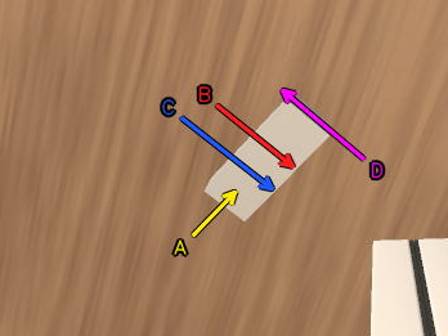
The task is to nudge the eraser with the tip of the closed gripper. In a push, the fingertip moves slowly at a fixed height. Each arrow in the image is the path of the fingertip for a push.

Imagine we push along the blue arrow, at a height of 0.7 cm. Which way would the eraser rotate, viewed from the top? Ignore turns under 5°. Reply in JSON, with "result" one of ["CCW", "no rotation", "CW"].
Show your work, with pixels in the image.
The push goes from (182, 118) to (271, 188).
In the image, it goes mostly right.
The center of mass is at (268, 157).
The push's line passes below the center of mass.
Pushing right, below the center of mass, turns it counterclockwise.
Answer: {"result": "CCW"}
